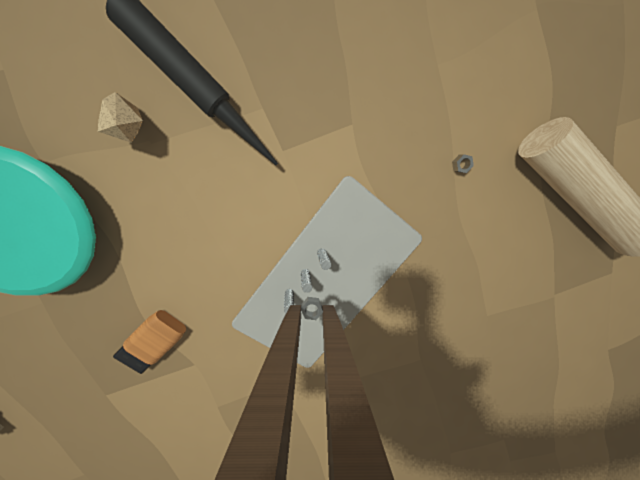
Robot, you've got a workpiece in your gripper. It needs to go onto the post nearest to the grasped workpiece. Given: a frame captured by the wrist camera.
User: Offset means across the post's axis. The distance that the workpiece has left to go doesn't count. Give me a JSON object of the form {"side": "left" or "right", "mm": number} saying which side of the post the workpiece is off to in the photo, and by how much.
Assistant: {"side": "right", "mm": 1}
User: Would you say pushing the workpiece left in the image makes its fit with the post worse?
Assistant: No
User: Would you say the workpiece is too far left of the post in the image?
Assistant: No
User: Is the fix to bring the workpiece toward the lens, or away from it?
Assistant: Toward the lens, 3 mm.
